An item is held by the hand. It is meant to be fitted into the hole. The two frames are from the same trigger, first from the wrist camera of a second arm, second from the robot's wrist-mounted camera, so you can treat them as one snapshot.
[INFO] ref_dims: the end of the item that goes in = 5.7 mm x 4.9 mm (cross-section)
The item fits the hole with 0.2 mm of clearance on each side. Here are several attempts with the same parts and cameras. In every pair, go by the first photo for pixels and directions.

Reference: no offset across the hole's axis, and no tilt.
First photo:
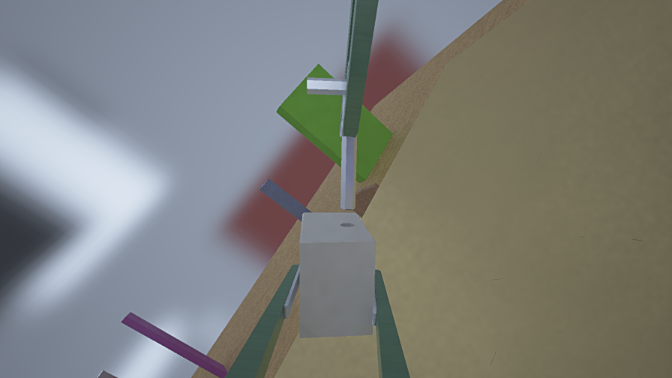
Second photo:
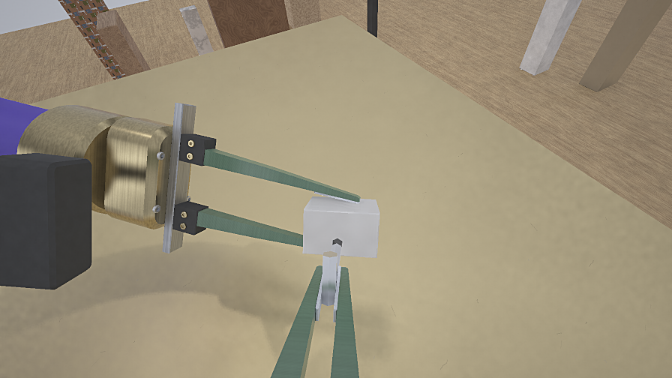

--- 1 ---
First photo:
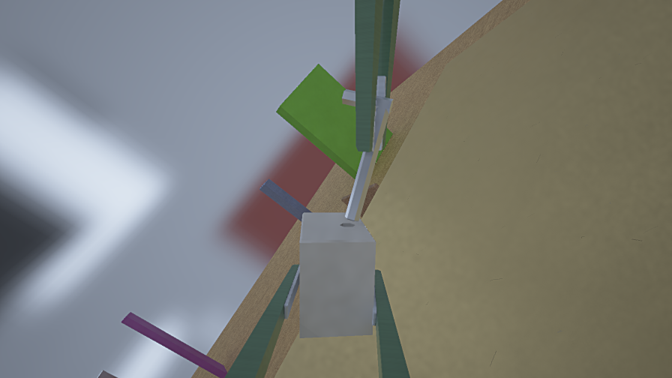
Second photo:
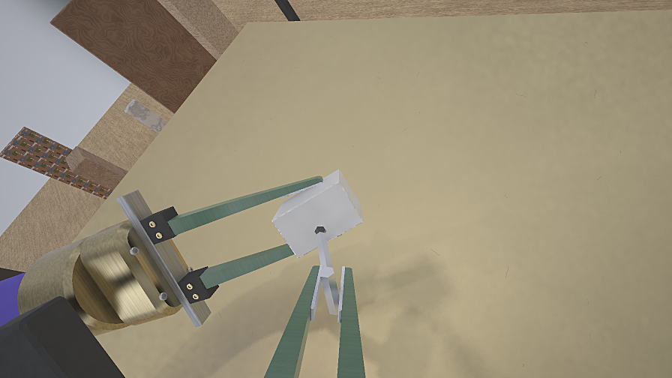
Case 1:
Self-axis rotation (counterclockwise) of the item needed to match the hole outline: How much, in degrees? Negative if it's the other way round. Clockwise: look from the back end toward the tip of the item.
21
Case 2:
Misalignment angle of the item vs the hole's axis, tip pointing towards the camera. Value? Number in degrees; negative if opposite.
5
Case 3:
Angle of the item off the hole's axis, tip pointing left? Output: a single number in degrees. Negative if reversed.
14
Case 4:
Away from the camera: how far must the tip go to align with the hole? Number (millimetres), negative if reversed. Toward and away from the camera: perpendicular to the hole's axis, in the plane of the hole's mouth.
0.4
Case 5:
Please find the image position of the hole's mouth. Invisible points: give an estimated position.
(347, 225)

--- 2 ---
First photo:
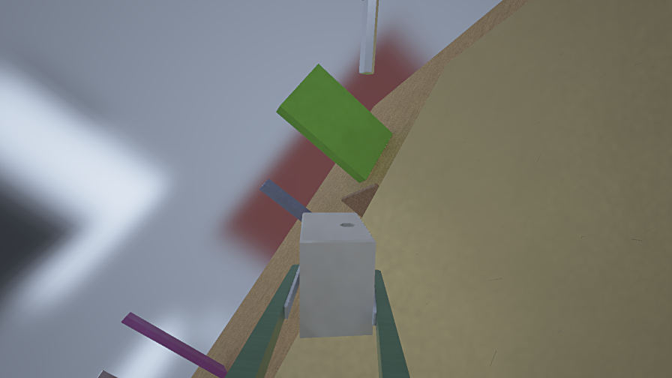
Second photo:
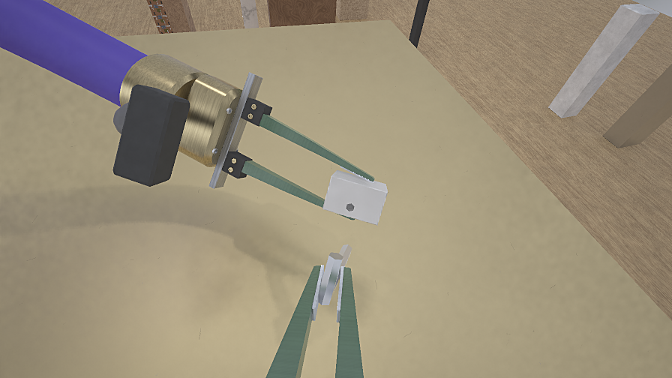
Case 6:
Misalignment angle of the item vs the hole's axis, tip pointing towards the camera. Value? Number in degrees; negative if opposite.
-5
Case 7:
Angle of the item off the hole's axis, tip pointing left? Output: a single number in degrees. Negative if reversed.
2
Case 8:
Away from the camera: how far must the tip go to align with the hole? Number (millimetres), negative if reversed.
-5.7
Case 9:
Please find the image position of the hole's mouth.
(347, 225)

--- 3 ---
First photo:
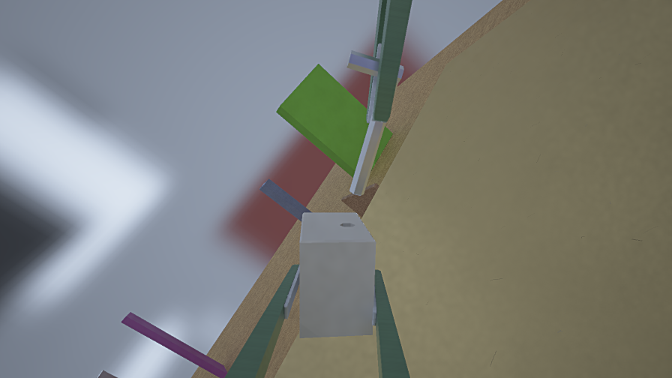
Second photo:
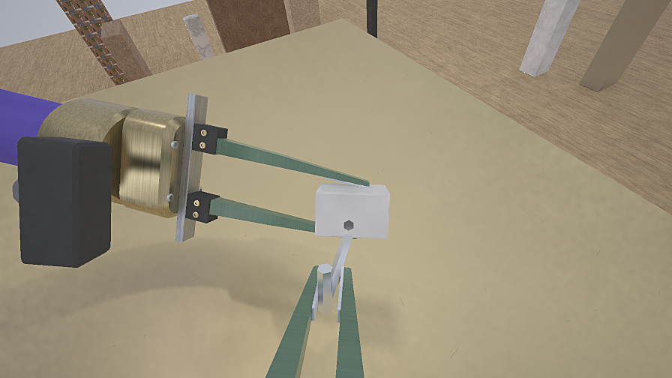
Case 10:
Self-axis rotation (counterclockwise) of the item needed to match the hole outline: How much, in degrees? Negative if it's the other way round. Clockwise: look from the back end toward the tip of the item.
1
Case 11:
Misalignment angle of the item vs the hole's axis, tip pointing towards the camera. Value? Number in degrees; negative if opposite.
-7
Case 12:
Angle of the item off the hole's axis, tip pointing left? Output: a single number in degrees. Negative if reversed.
15
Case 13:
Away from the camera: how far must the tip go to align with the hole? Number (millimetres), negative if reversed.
-0.5
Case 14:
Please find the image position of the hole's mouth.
(347, 225)
